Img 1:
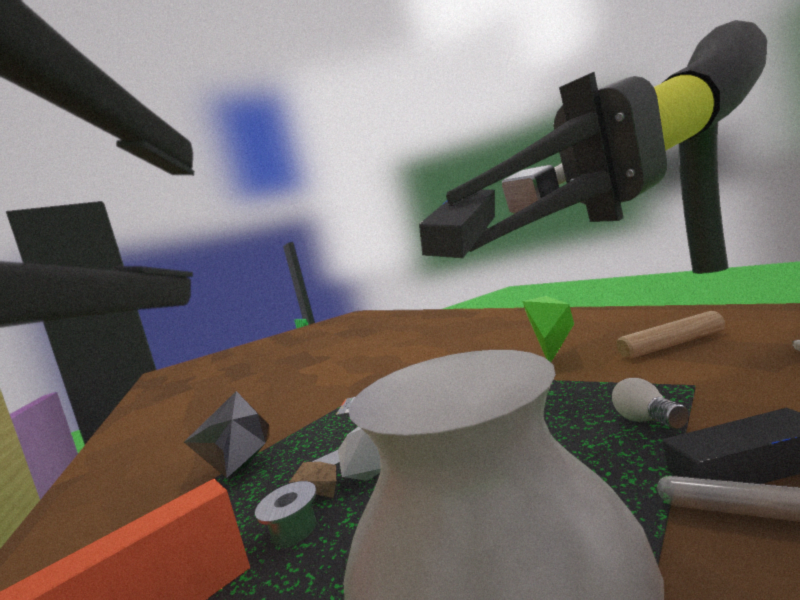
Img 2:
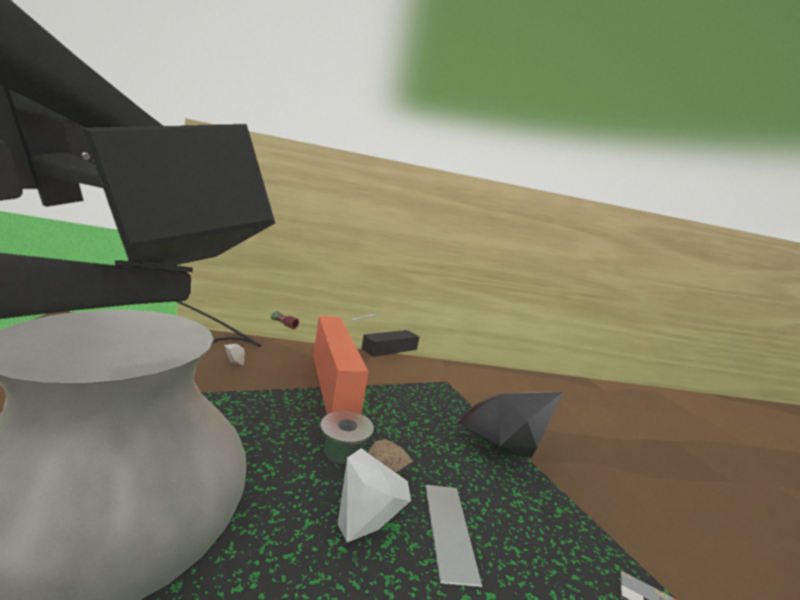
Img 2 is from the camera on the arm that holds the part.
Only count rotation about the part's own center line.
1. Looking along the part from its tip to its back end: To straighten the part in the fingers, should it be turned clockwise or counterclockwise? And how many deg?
Counterclockwise, 17°
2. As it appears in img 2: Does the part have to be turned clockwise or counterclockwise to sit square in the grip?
Clockwise
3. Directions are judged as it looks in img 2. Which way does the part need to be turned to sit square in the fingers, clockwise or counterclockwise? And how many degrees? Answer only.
Clockwise, 17°
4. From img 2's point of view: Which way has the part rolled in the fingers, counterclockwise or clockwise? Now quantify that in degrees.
Counterclockwise, 17°
